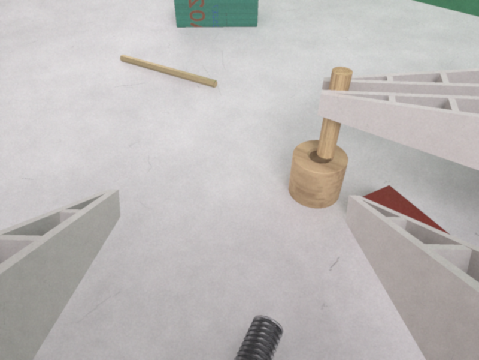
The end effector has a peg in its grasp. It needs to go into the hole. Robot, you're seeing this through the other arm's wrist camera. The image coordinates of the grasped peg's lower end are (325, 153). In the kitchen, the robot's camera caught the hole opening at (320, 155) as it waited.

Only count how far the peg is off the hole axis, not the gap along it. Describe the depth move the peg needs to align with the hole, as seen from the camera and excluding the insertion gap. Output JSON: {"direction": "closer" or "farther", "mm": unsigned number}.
{"direction": "farther", "mm": 2}
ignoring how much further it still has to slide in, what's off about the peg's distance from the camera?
it's too close
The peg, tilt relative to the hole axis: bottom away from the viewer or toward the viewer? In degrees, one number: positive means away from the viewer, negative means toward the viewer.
0
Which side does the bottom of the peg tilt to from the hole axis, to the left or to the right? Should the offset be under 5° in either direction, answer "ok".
ok
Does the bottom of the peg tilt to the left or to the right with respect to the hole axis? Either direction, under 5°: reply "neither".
neither
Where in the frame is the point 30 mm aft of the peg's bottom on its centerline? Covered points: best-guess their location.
(339, 86)
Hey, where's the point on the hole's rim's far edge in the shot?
(321, 149)
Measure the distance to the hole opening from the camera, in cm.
16.0 cm
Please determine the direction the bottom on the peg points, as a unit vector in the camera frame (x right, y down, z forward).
[-0.01, 0.74, 0.67]
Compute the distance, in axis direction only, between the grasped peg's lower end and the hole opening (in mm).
3 mm
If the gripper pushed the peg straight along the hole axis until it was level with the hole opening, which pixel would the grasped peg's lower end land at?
(324, 158)
